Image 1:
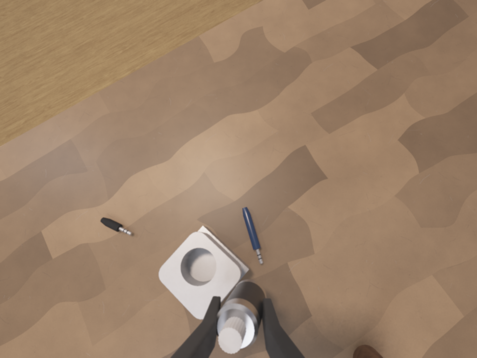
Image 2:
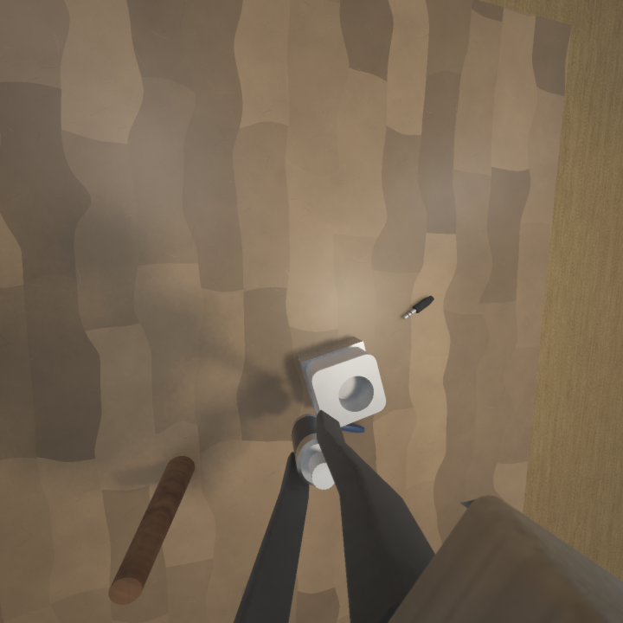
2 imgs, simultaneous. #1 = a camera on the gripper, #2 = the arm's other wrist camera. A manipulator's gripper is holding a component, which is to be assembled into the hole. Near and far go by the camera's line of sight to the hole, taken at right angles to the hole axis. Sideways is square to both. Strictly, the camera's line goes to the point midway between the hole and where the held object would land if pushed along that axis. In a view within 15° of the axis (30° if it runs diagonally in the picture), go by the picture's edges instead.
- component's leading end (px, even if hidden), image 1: (250, 295)
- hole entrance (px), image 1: (198, 266)
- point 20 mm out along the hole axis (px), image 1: (192, 269)
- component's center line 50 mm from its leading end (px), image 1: (234, 329)
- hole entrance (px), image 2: (356, 394)
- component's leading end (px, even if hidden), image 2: (307, 430)
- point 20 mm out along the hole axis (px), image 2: (367, 406)
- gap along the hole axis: 2 mm
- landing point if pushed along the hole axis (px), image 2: (306, 428)
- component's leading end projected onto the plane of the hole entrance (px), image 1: (250, 294)

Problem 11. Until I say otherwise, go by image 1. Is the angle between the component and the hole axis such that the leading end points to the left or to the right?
right

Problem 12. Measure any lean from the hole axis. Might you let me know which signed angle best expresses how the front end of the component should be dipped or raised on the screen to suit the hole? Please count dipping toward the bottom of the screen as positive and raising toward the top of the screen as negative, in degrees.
+8°

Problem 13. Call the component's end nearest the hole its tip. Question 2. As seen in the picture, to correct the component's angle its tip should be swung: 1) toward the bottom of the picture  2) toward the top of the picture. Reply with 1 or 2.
1

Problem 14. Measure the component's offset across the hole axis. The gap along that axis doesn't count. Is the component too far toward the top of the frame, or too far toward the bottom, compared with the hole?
Too far toward the bottom

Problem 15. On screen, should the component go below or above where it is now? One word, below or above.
above

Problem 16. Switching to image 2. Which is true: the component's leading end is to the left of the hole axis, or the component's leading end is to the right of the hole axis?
left

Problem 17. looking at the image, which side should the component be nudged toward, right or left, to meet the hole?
right
